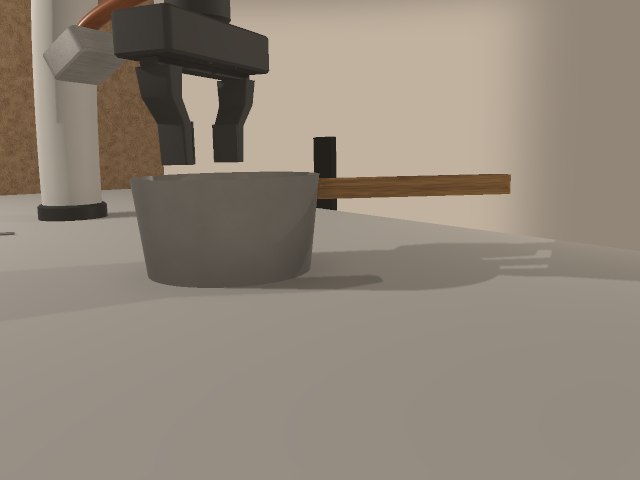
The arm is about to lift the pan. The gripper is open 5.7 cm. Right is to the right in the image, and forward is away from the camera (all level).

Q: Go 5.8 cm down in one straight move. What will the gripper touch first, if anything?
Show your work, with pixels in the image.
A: Path of the gripper's tip: (205, 163) to (209, 238)
Height above the table: 7.8 cm to 2.0 cm
After 0.9 cm, a finger hits the pan at (221, 173).
Answer: The pan
